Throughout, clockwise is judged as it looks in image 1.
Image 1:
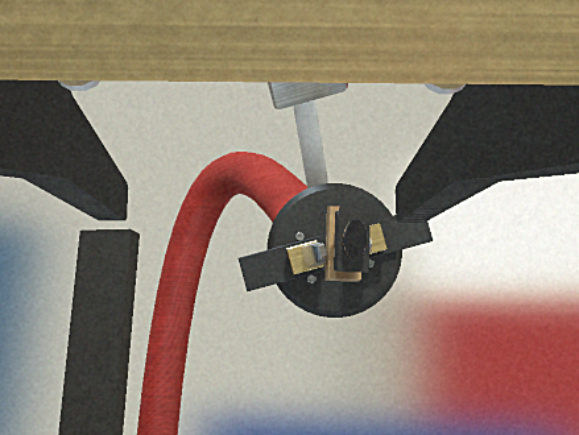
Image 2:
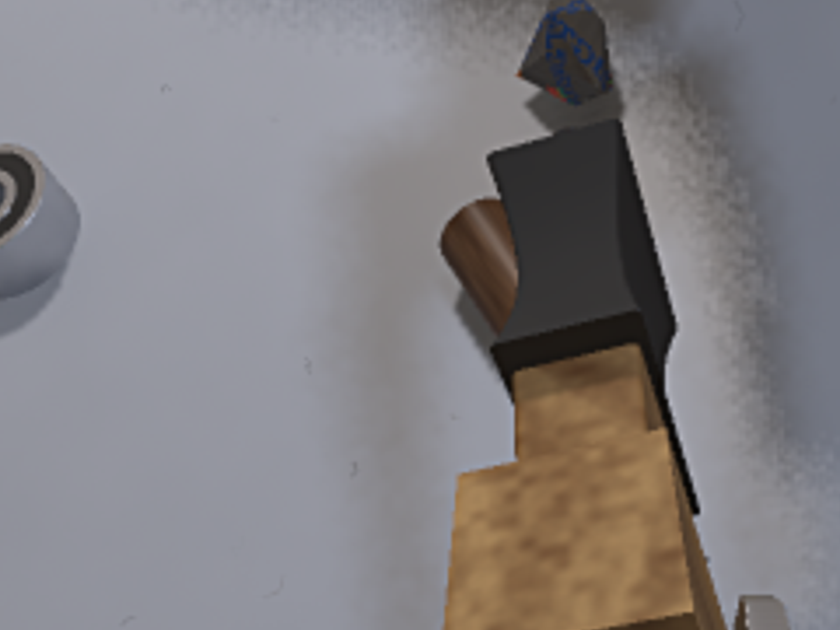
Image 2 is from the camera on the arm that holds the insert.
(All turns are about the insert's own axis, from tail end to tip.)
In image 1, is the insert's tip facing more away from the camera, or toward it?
toward
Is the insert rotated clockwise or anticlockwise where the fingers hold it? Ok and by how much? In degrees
17.1° clockwise
